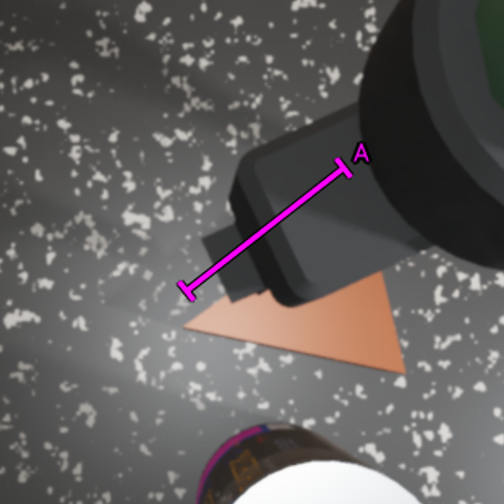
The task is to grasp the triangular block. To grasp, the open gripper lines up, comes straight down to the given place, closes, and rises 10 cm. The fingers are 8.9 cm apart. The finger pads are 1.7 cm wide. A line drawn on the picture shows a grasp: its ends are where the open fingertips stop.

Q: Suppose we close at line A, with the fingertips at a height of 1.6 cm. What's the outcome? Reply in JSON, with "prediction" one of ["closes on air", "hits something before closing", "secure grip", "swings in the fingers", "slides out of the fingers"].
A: {"prediction": "closes on air"}
